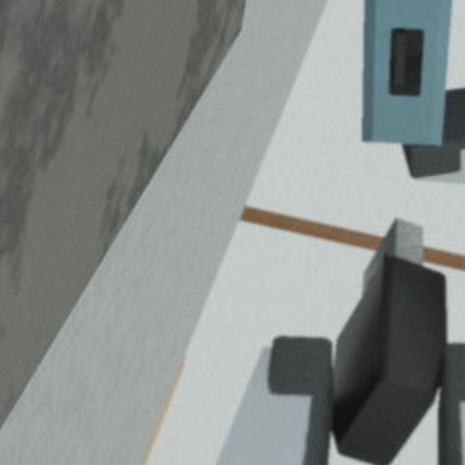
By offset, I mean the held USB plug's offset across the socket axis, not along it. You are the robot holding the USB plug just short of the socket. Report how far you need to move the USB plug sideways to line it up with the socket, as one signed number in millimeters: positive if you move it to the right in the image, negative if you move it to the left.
+0.8 mm
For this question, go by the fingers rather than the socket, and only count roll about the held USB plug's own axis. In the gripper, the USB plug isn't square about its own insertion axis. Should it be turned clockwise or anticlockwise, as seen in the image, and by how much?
anticlockwise, 22°
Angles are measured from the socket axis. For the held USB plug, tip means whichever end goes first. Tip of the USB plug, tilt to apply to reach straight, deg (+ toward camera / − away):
4°
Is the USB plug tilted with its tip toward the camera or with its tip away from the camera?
It's tilted 4° with its tip away from the camera.
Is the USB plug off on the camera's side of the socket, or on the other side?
the other side
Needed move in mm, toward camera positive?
17.7 mm
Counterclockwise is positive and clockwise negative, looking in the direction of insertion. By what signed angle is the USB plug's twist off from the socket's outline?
-22°
